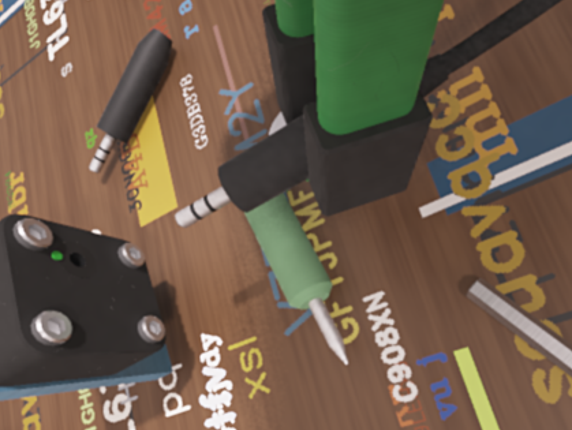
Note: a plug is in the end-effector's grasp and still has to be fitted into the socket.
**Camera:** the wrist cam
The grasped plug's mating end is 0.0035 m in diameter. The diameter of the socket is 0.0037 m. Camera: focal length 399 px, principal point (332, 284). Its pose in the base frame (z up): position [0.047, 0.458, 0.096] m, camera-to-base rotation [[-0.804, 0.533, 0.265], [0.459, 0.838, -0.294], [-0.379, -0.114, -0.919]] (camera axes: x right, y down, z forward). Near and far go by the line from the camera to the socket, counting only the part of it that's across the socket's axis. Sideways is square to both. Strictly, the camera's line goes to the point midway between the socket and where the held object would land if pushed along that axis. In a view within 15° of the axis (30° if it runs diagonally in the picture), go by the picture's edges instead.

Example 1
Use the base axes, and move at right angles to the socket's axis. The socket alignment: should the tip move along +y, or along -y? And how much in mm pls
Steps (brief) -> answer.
Move down in the image ≈ -5.1 mm, along [0.09, 0.79, -0.61]
Move farther from the camera ≈ 1.2 mm, along [-0.07, -0.61, -0.79]
y: -5.1 × 0.79 + 1.2 × -0.61 = -4.8 mm
Answer: -y, 4.8 mm
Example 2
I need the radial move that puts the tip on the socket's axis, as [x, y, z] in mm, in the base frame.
[-0.5, -4.7, 2.2]
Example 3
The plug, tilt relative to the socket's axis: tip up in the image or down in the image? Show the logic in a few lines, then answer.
Tip at (180, 221)
20 mm back along its center line: (260, 174)
If it were straight, that would be at (257, 170)
The difference has a component of 4.7 px down in the image
At about 5.5 px/mm, that's 4.7 / 5.5 = 0.9 mm
Its rear end leans asin(0.9 / 20) = 3° that way, so its tip points up in the image
Answer: up
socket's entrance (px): (77, 259)
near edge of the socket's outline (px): (72, 263)
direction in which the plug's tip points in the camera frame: [-0.87, 0.41, 0.27]
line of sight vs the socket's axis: 47 degrees
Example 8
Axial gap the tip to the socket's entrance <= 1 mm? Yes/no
no
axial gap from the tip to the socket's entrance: 27.3 mm
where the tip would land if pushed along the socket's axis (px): (91, 279)
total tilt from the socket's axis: 3 degrees
